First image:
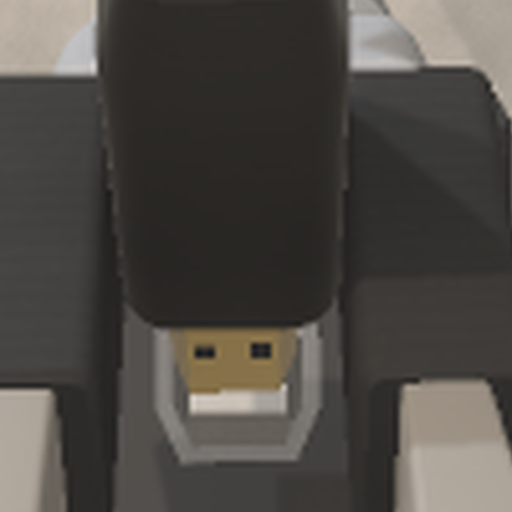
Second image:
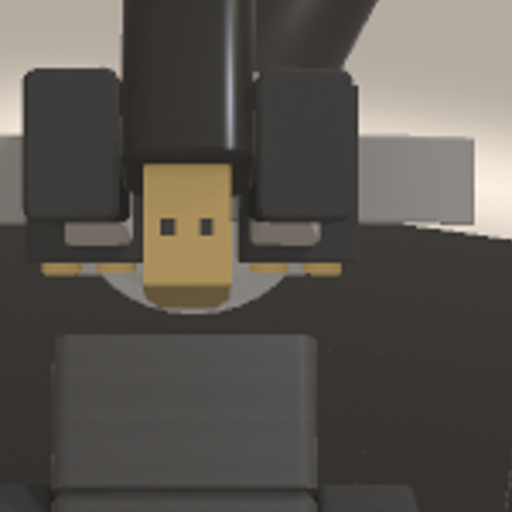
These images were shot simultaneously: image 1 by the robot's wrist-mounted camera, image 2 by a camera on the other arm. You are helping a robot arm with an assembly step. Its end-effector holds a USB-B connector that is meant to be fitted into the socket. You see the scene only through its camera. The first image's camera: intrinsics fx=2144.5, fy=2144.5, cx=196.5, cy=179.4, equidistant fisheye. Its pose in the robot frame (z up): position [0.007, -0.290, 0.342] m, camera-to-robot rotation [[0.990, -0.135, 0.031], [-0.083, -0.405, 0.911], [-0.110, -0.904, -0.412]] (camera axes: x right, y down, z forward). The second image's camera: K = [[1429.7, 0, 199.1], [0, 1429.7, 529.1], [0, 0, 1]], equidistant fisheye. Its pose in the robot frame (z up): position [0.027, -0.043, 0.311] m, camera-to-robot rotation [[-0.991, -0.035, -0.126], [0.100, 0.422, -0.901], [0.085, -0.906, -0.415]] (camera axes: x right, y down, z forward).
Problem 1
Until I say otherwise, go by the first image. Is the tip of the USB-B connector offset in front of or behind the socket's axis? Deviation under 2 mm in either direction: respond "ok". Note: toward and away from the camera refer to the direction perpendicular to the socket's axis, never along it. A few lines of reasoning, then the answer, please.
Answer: The first image: tip at (233, 344), socket at (237, 392)
The second image: tip at (187, 298), socket at (185, 364)
Let g be the gap along the axis, d the offset away from the first image's camera, and s the offset to the right in the first image
s ≈ -0.2 mm
In the first image it looks 3.1 mm out along the axis: 0.47 g + 0.88 d = 3.1
In the second image it looks 6.2 mm out along the axis: 0.97 g + 0.24 d = 6.2
Solving: g = 6.4 mm, d = 0.1 mm
Final answer: ok
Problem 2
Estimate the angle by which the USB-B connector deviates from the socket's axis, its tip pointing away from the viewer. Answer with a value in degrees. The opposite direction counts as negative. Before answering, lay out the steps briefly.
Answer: If it were straight, the USB-B connector would be seen about 29° from end-on
It's seen about 29° from end-on
Its rear end leans 29 - 29 = 0°
Final answer: 0
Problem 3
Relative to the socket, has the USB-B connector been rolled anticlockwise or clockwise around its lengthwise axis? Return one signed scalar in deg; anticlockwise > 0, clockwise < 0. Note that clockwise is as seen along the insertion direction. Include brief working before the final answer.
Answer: Across its tip, its midline runs from (171, 344) to (296, 343)
Matched to the socket, that would run from (171, 344) to (296, 343)
So it's rolled about 0°
Final answer: 0
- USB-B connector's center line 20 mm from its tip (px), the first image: (228, 172)
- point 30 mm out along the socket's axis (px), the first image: (230, 135)
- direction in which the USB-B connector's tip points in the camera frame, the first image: [0.03, 0.55, 0.84]
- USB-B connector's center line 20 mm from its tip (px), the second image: (188, 101)
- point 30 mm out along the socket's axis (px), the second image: (186, 68)
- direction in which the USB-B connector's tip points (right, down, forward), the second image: [0.00, 0.99, -0.13]
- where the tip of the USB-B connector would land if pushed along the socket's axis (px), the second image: (187, 364)
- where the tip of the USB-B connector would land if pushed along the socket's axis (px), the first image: (235, 390)
